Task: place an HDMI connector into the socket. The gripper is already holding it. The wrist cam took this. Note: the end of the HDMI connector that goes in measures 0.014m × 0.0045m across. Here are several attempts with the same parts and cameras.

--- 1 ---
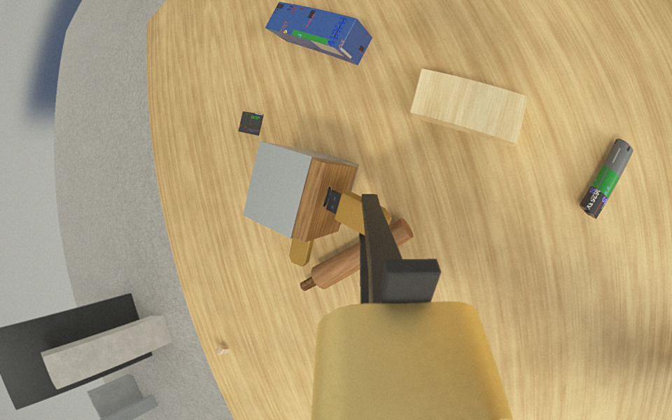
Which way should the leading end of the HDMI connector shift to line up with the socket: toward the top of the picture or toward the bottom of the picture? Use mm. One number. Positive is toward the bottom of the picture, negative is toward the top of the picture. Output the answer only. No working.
-1.1
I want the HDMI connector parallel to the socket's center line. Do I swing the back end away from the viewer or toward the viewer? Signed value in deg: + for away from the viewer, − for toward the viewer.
-1
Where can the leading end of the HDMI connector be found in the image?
[330, 199]
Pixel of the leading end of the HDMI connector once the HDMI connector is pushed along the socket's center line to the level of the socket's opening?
[323, 196]
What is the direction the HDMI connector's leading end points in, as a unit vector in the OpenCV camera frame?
[-0.82, -0.43, 0.37]
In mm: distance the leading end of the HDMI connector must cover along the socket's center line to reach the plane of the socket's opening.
4.9 mm

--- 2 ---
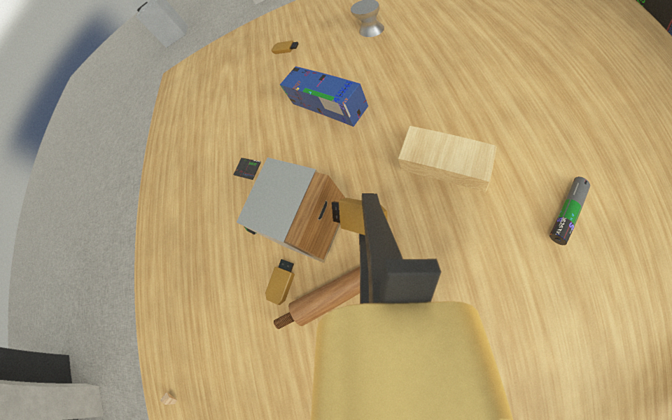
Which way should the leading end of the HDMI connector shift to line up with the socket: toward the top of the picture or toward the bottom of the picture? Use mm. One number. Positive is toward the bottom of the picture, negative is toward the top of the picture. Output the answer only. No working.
2.2
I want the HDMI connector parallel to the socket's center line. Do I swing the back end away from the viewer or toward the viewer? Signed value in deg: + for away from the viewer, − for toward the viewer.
19
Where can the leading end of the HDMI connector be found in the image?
[334, 210]
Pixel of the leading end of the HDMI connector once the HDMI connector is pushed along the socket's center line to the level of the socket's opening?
[319, 206]
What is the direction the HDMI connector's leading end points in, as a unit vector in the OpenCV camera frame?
[-0.72, -0.16, 0.68]
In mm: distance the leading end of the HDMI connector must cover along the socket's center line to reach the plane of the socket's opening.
12.1 mm

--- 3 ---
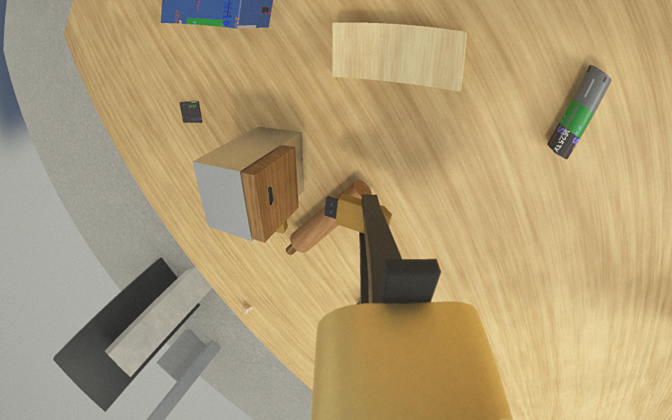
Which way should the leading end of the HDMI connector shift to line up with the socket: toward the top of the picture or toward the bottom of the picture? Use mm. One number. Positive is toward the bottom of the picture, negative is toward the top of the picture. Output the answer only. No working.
2.7
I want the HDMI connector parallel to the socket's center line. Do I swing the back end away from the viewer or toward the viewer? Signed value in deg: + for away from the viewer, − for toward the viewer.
-3
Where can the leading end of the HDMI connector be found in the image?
[326, 204]
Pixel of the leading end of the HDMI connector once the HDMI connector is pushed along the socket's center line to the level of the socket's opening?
[274, 192]
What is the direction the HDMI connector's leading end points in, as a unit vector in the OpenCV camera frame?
[-0.92, -0.29, 0.27]
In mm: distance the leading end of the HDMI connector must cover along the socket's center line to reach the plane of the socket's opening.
40.6 mm

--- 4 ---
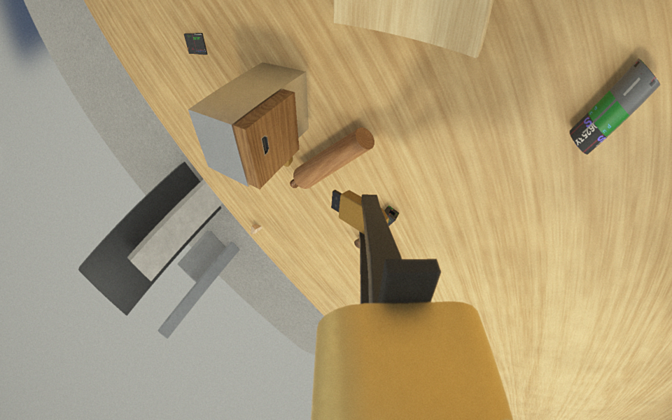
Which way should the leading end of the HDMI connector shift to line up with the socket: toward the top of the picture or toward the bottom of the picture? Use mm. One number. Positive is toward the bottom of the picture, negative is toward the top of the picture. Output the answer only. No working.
-15.2
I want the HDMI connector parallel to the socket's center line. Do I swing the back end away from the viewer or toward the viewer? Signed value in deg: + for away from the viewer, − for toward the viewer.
15
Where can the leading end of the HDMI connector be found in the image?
[333, 198]
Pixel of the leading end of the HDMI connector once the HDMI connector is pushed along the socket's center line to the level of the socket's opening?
[272, 170]
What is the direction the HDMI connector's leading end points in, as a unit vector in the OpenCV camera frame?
[-0.72, -0.45, 0.52]
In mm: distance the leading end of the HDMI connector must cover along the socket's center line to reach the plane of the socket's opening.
53.3 mm

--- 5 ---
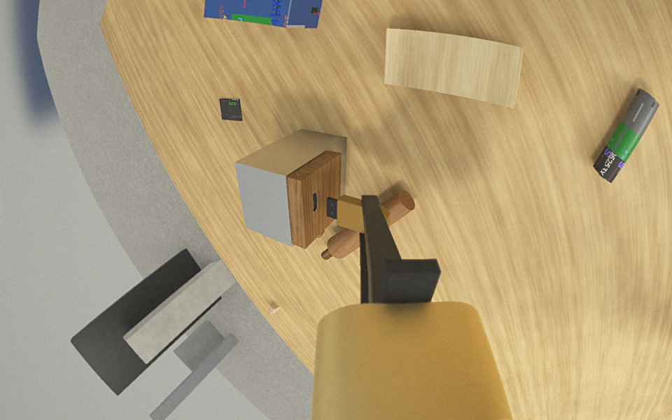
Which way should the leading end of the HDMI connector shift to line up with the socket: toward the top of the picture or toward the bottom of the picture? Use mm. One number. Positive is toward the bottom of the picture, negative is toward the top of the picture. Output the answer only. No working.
0.0
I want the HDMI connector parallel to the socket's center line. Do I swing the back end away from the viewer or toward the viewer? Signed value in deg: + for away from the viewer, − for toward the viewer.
0
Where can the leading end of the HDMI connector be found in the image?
[328, 205]
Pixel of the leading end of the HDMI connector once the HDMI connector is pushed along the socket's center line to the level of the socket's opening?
[315, 201]
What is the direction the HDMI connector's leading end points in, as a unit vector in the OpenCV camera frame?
[-0.87, -0.28, 0.40]
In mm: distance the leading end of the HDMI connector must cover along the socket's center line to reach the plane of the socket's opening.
10.3 mm

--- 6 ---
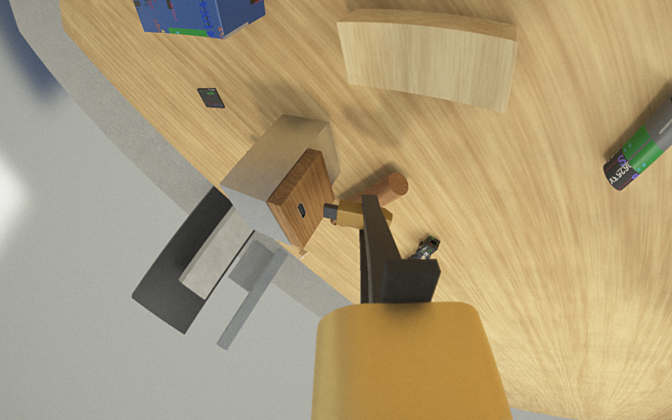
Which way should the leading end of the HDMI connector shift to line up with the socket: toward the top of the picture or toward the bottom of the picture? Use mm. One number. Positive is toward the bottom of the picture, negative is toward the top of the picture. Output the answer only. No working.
5.5
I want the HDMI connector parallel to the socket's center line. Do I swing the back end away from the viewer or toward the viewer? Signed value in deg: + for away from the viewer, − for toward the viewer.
-20
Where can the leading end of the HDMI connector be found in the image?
[324, 209]
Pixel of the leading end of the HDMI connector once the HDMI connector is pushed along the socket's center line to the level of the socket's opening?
[297, 200]
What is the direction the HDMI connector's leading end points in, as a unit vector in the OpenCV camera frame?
[-0.98, -0.20, 0.07]
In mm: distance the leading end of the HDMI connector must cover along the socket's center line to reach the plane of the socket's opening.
21.0 mm

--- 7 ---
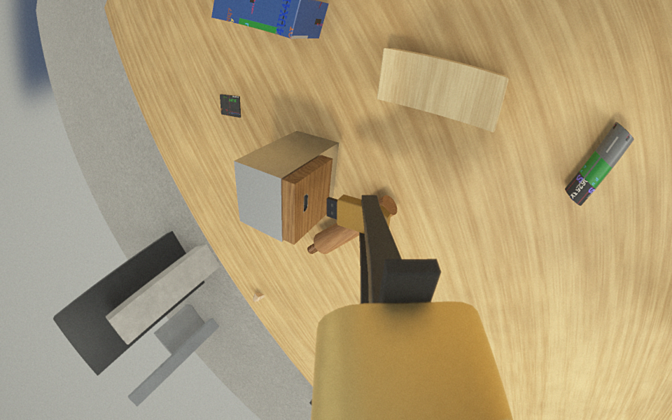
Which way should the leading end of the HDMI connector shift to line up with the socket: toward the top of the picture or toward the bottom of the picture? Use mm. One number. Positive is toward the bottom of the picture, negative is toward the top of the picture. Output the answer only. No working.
3.7
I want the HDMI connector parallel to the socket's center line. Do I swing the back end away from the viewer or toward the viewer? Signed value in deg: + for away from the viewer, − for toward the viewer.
3
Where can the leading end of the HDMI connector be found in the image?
[328, 205]
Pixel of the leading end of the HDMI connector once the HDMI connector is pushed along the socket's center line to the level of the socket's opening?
[298, 194]
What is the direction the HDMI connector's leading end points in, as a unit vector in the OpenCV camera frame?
[-0.87, -0.28, 0.40]
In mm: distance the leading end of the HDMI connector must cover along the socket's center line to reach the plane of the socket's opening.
24.0 mm

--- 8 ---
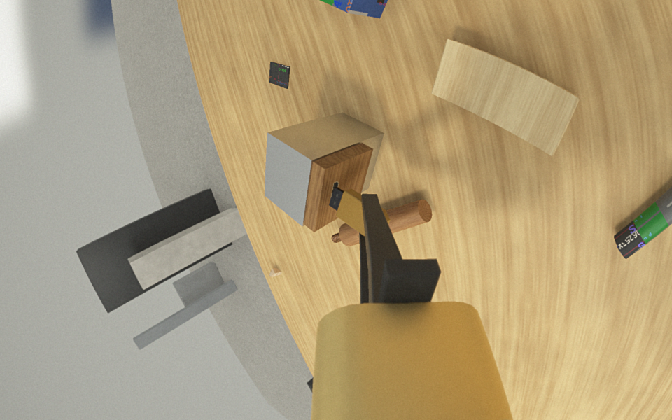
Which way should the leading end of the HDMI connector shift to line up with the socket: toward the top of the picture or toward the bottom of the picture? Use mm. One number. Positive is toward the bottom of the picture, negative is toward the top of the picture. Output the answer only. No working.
-3.3
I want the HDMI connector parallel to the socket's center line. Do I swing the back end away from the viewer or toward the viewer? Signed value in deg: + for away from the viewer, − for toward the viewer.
1
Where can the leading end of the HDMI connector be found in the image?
[333, 195]
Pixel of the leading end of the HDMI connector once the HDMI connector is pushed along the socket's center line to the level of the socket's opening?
[329, 192]
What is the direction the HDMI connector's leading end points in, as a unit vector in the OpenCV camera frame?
[-0.73, -0.51, 0.45]
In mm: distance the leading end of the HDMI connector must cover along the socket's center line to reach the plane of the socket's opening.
3.6 mm
